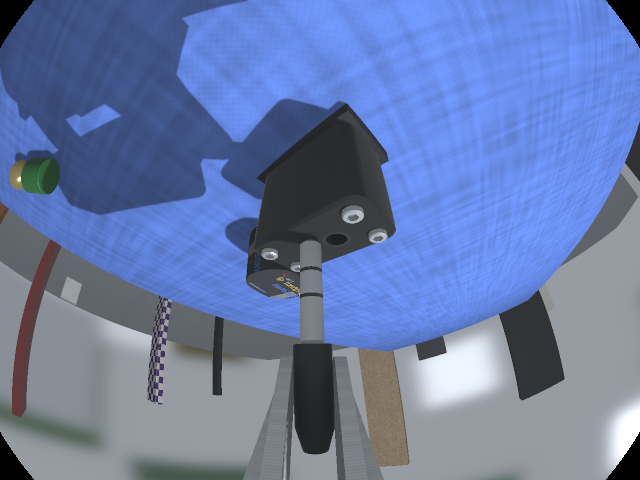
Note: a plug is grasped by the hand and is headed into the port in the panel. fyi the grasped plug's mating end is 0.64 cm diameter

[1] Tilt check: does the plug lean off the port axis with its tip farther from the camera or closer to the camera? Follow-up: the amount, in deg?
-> 1° closer
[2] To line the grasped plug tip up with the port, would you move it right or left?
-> right
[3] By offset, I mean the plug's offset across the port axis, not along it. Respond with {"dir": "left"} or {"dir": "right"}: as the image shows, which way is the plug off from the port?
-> {"dir": "left"}
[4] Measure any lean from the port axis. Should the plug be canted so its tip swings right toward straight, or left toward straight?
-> Right
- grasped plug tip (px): (310, 243)
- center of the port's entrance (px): (336, 239)
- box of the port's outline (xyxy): [325, 233, 347, 244]
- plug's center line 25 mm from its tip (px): (312, 326)
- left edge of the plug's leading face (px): (303, 243)
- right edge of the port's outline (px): (347, 239)
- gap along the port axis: 0.0012 m
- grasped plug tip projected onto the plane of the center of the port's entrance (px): (310, 239)
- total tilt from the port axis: 2°
